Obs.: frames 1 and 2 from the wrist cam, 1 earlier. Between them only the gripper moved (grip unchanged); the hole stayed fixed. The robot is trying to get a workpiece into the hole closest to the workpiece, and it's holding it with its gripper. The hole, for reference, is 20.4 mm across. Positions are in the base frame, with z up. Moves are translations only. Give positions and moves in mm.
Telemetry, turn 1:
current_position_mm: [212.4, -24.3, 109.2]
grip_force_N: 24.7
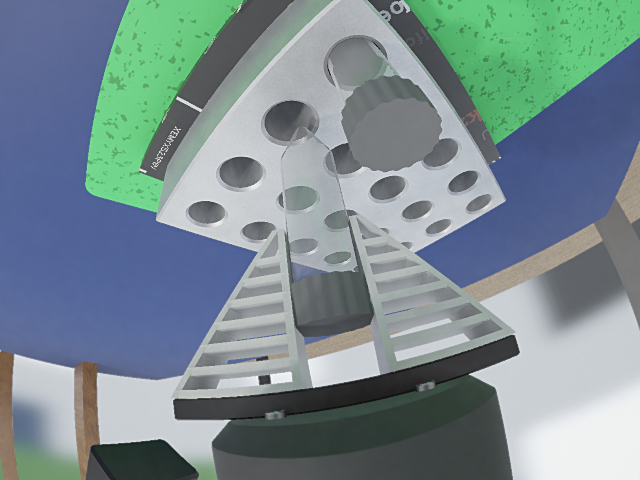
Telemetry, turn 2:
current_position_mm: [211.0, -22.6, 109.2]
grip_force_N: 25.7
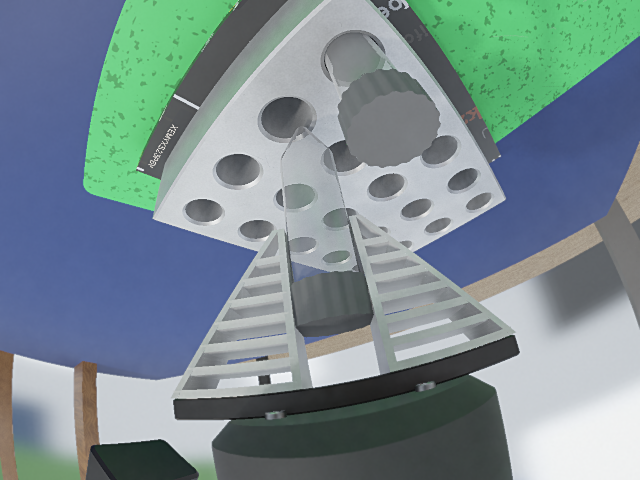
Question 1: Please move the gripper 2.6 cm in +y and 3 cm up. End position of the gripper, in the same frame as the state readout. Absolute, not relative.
[211.0, 3.4, 139.2]
